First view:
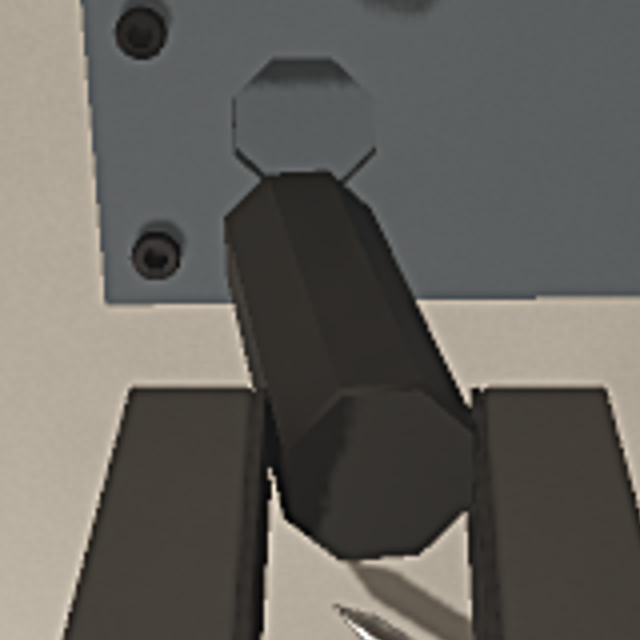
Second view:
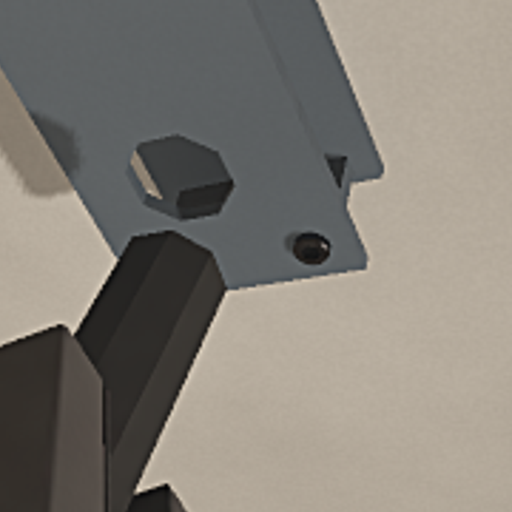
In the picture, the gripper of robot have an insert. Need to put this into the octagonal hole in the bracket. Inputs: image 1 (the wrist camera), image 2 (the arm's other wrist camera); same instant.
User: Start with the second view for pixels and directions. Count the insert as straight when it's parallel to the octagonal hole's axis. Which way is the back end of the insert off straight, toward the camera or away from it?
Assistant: Toward the camera, by 8°.

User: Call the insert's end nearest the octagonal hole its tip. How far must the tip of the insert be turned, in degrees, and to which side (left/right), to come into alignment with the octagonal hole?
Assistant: 6 degrees, left

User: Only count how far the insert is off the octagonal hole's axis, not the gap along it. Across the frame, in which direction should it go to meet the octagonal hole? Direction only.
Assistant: left

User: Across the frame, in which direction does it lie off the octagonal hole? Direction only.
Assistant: right

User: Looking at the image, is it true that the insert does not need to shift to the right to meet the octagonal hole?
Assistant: Yes

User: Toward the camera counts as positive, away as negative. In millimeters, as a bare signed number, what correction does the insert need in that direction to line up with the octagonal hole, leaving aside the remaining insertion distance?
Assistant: -2.5

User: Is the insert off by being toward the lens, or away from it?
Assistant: Toward the lens, 2.5 mm.

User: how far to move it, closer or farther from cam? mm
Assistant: farther, 2.5 mm
